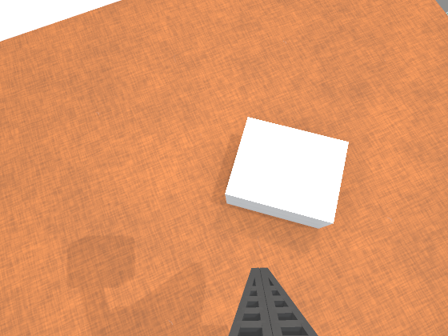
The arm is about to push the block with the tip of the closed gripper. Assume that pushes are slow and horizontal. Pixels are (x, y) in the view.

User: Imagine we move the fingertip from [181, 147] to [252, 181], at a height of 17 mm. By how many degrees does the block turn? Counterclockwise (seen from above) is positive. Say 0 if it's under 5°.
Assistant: 26
